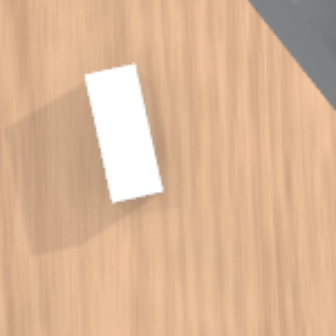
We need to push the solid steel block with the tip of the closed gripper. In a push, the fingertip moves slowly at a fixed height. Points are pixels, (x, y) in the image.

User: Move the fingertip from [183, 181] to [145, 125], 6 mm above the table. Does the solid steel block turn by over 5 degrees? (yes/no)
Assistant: no
